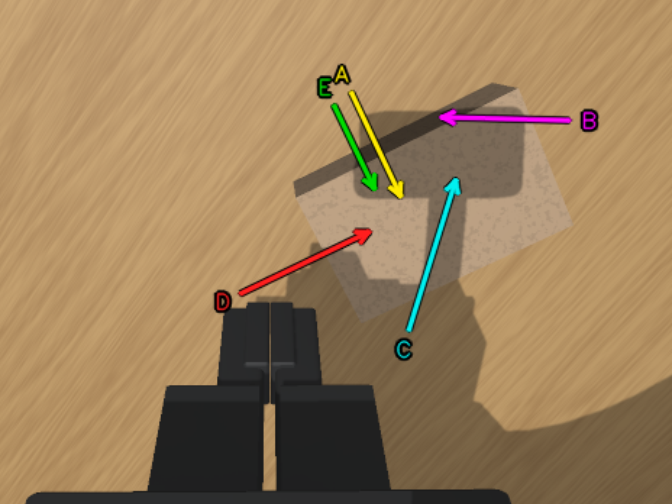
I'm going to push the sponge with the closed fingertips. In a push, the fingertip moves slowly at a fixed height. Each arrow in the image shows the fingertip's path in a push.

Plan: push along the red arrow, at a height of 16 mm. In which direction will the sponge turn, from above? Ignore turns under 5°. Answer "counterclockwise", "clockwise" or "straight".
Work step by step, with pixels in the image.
The push goes from (240, 293) to (368, 232).
In the image, it goes mostly right.
The center of mass is at (427, 202).
The push's line passes through the center of mass.
Pushing right, through the center of mass, slides it with almost no turn.
Answer: straight
